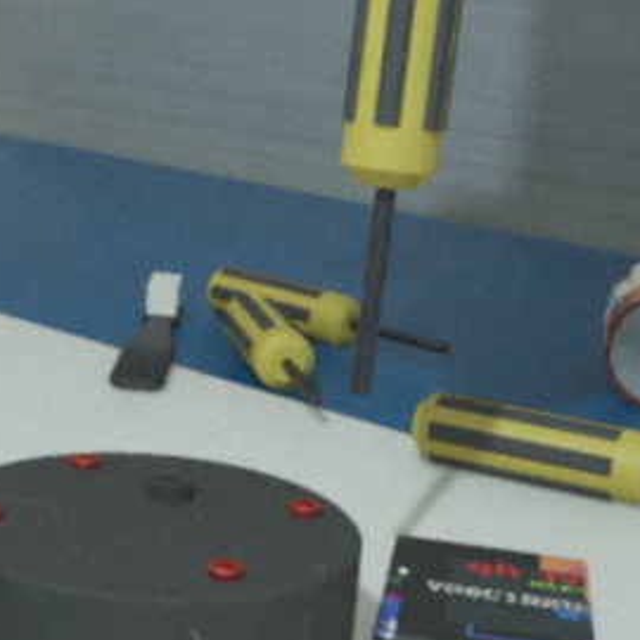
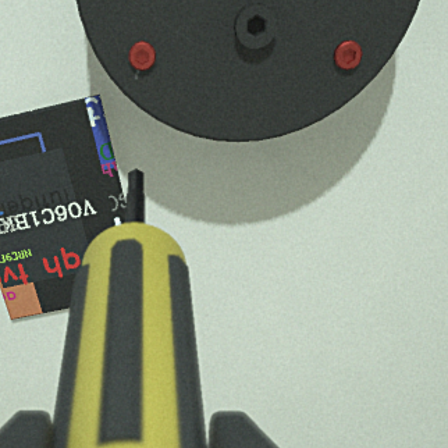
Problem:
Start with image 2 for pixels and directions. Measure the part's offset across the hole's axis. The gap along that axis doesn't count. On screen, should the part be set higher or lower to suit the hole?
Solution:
higher
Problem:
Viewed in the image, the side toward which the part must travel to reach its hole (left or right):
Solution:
Right
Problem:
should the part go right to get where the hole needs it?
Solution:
yes
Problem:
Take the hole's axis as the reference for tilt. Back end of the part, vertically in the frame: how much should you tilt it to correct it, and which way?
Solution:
3.9°, up
